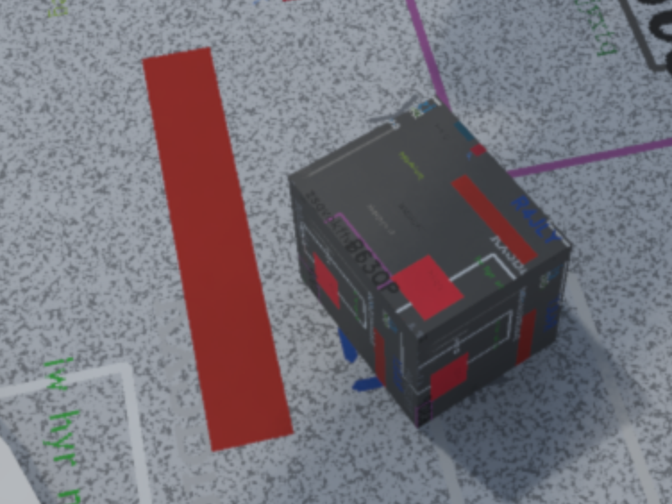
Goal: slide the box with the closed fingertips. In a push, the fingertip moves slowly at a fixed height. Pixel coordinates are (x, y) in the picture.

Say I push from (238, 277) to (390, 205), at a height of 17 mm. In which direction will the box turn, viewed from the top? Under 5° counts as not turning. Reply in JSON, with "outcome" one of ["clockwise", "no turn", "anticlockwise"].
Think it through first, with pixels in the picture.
In the picture, it goes mostly right.
The center of mass is at (426, 261). Projected to the push's height, it's at (426, 282).
The push's line passes above the center of mass.
Pushing right, above the center of mass, turns it clockwise.
Answer: {"outcome": "clockwise"}
